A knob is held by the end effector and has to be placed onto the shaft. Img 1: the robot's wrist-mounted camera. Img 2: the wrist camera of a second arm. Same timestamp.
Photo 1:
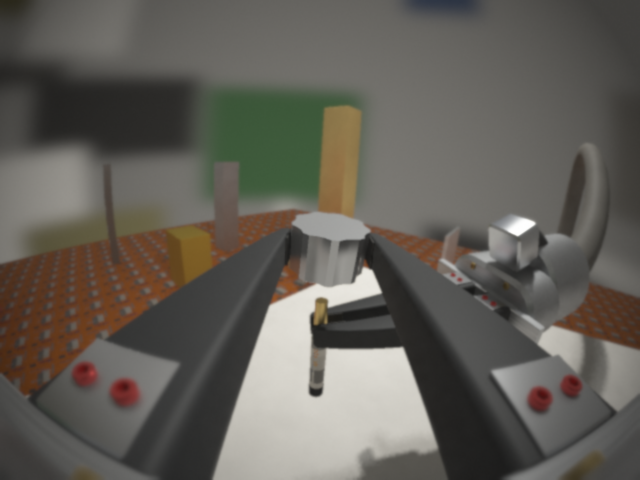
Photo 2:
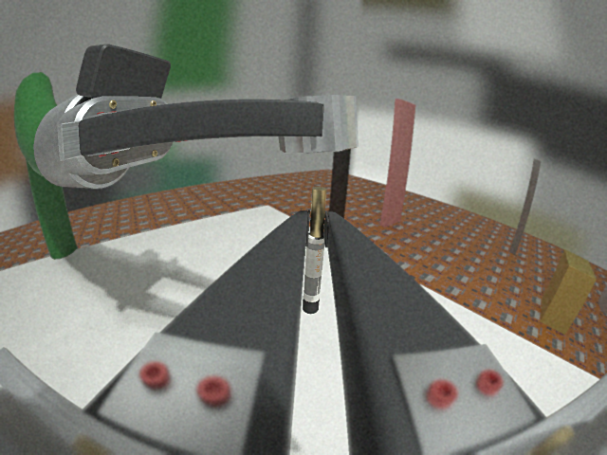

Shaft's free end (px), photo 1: [321, 300]
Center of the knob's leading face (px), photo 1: [325, 267]
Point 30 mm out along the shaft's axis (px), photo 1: [325, 243]
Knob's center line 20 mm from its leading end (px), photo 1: [331, 227]
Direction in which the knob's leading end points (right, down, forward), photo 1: [-0.12, 0.91, 0.40]
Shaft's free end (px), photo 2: [319, 188]
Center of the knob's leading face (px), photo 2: [319, 147]
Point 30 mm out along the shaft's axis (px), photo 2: [323, 121]
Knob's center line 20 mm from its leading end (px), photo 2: [315, 102]
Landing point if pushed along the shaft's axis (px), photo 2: [316, 188]
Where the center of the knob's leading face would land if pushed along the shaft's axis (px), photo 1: [323, 301]
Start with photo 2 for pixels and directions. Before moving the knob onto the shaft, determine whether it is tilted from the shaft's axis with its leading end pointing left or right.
Right
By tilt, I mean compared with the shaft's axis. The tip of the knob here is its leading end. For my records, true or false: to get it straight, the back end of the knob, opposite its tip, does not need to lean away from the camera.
False
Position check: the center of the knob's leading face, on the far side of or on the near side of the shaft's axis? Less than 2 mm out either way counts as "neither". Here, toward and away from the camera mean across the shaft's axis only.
neither
